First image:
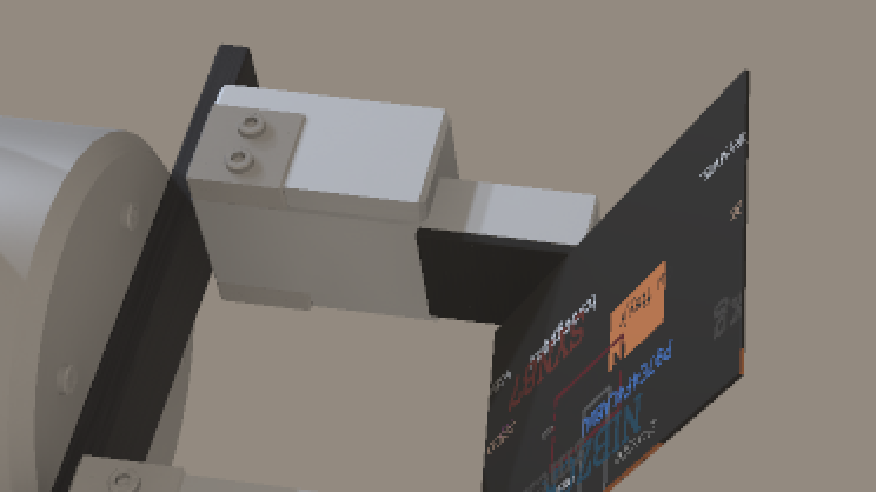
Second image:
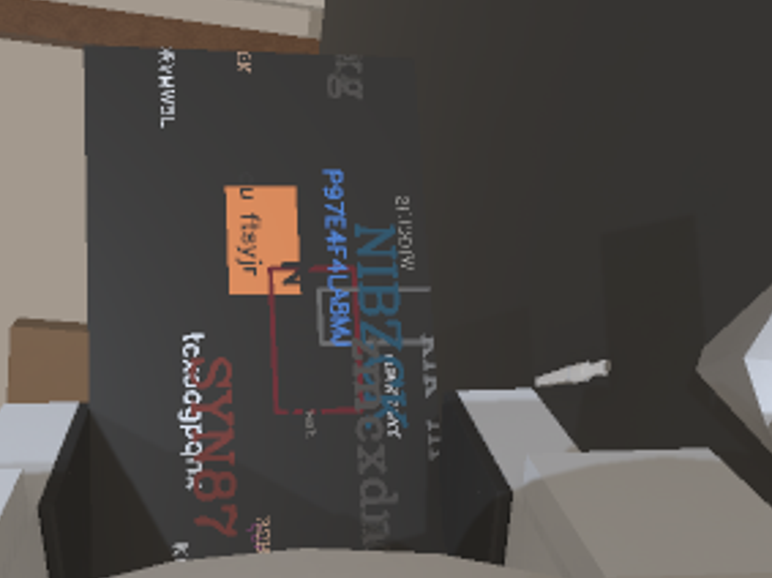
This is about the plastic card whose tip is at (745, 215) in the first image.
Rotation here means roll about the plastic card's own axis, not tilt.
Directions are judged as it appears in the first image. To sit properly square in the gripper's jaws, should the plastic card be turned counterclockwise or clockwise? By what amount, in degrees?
8° clockwise
